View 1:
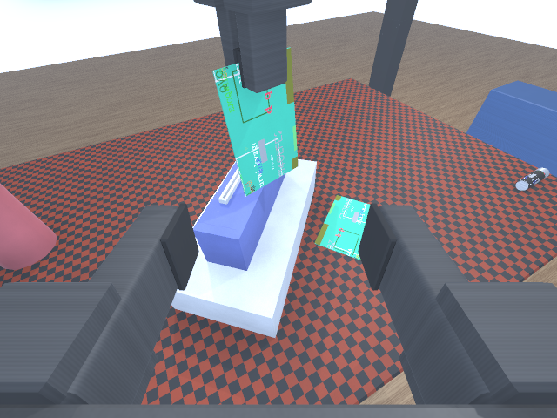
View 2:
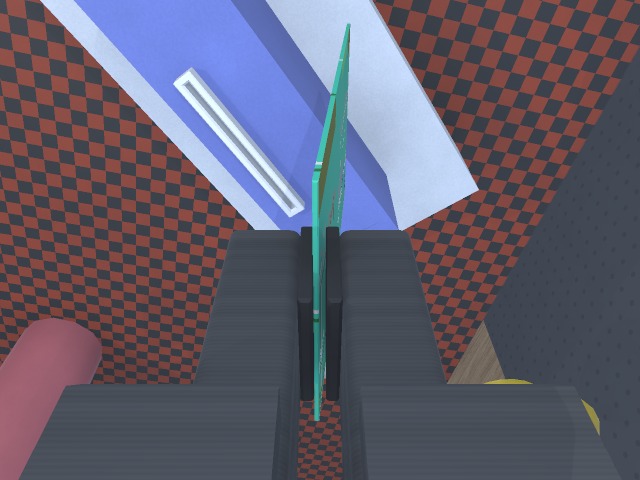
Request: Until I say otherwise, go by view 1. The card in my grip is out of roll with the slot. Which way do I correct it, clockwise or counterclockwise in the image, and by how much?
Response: Counterclockwise, by 34.7°.
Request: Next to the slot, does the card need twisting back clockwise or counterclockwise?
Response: counterclockwise
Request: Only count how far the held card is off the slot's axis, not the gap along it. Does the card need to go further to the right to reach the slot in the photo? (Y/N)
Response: N
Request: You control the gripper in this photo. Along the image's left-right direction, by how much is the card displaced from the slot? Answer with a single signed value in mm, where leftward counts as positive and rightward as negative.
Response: -30 mm
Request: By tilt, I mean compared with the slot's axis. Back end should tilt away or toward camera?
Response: toward
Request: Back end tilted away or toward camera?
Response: away
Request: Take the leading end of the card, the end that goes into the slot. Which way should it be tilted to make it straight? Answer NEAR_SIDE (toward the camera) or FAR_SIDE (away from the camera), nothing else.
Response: FAR_SIDE
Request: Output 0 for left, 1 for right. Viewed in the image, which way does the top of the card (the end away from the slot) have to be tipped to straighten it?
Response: 1
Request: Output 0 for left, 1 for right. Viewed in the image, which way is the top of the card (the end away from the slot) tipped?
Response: 0
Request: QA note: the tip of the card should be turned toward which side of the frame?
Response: Left
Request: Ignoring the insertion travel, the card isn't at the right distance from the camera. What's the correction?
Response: Move it farther from the camera.
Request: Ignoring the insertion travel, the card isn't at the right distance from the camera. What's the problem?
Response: It's too close to the camera.
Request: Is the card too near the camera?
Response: Yes
